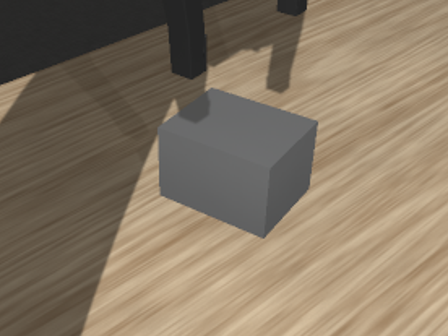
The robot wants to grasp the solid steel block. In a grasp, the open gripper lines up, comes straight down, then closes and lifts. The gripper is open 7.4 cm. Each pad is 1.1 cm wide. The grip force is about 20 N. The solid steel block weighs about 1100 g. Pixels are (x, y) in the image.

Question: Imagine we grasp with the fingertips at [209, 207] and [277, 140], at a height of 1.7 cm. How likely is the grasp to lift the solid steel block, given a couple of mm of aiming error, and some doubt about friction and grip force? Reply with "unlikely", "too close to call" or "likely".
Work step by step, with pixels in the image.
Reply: Way in: clear.
The fingers overlap it by 2.7 cm from their tips.
Width at the pads: 5.1 cm
Once gripped, the pads press on it head-on.
Weight: about 1100 g
Center of mass: [236, 159], 0.6 cm horizontally from the middle of where it's gripped
The pads can hold that.
Answer: likely
